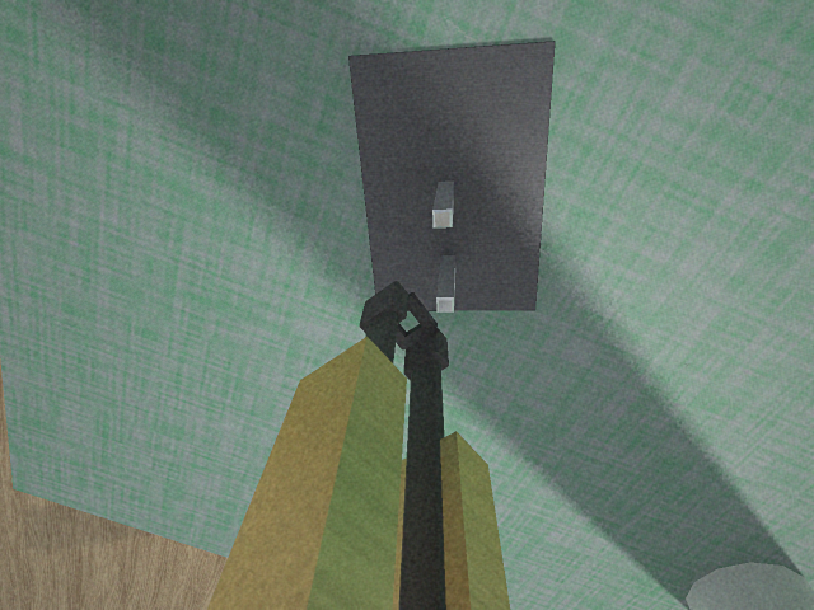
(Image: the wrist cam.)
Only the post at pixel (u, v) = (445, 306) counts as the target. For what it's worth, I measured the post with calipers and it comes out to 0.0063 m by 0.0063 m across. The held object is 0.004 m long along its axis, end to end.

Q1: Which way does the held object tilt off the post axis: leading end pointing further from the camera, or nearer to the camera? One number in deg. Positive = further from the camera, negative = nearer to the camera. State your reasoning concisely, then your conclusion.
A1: If it were straight, the held object would be seen about 31° from end-on
It's seen about 26° from end-on
Its rear end leans 31 - 26 = 5° nearer to the camera, so its leading end points further from the camera
=> 5
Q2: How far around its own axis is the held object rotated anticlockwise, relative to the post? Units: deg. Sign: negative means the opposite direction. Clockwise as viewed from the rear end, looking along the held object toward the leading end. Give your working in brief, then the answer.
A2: Across its leading end, its midline runs from (395, 302) to (421, 335)
Matched to the post, that would run from (407, 298) to (409, 338)
So it's rolled about 34° anticlockwise
=> 34
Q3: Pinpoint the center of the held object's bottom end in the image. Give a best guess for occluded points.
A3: (408, 318)
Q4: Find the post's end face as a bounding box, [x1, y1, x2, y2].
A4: [438, 300, 451, 311]
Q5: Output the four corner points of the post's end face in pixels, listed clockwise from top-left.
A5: (438, 300), (451, 300), (451, 311), (438, 311)
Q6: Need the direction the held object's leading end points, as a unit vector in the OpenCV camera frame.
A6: [0.11, -0.37, 0.92]
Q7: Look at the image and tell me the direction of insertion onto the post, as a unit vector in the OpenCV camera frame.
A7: [0.10, -0.46, 0.88]
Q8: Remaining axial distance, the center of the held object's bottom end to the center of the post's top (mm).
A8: 12.5 mm
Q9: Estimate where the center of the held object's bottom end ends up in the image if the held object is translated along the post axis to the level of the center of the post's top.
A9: (412, 301)
